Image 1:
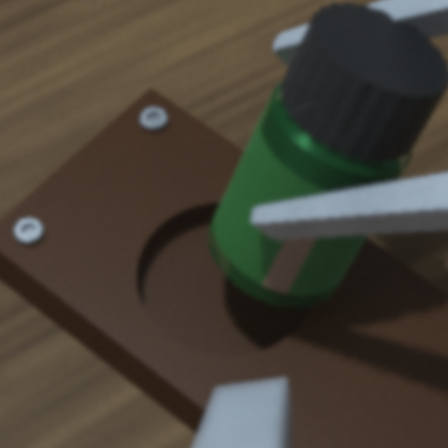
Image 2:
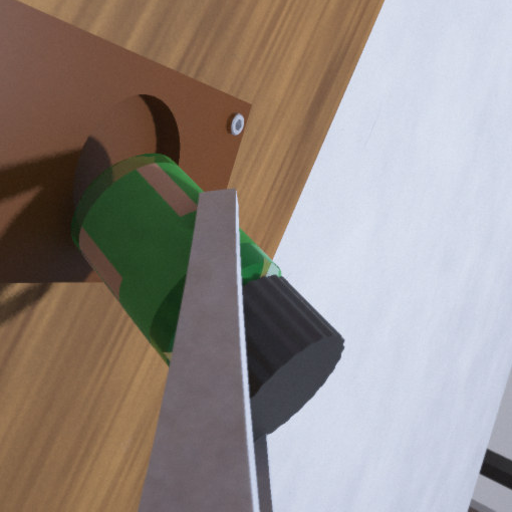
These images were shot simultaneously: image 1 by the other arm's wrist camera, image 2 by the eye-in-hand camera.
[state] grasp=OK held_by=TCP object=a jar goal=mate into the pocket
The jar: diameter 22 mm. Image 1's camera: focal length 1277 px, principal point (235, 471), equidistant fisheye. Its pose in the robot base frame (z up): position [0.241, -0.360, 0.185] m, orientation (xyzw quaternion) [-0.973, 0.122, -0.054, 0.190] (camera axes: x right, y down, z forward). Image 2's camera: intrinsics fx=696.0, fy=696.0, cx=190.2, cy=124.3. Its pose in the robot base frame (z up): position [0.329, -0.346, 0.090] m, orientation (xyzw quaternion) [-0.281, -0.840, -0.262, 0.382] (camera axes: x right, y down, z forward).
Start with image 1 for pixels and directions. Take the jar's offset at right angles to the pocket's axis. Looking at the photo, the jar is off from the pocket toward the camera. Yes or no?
No
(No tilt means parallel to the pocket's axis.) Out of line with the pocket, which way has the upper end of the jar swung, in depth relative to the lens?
Away from the lens
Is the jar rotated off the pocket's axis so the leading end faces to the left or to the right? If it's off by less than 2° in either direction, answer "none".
Left
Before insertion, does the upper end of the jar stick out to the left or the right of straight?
right
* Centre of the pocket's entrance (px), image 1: (226, 276)
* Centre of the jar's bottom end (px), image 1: (270, 263)
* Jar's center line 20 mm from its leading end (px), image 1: (317, 171)
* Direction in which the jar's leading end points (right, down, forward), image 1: [-0.33, 0.57, 0.75]
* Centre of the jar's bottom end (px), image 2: (121, 198)
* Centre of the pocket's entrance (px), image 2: (131, 171)
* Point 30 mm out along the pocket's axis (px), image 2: (271, 221)
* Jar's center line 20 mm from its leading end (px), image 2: (188, 275)
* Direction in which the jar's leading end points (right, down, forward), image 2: [-0.59, -0.55, 0.59]
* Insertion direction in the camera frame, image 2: [-0.79, -0.23, 0.57]
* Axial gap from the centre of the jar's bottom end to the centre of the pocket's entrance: 3.5 mm
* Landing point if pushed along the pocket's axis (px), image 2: (106, 192)
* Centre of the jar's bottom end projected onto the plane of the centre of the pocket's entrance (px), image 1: (268, 275)
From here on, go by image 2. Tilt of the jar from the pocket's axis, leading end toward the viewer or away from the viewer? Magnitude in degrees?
Away, 1°
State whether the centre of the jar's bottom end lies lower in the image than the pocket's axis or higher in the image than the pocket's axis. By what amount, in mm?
Lower, 5.1 mm
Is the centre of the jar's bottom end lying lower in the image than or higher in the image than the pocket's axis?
Lower
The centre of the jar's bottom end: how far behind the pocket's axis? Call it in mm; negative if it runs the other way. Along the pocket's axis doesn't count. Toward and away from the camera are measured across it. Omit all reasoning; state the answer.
-4.3
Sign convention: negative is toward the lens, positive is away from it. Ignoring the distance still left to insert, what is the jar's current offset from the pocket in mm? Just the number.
-4.3
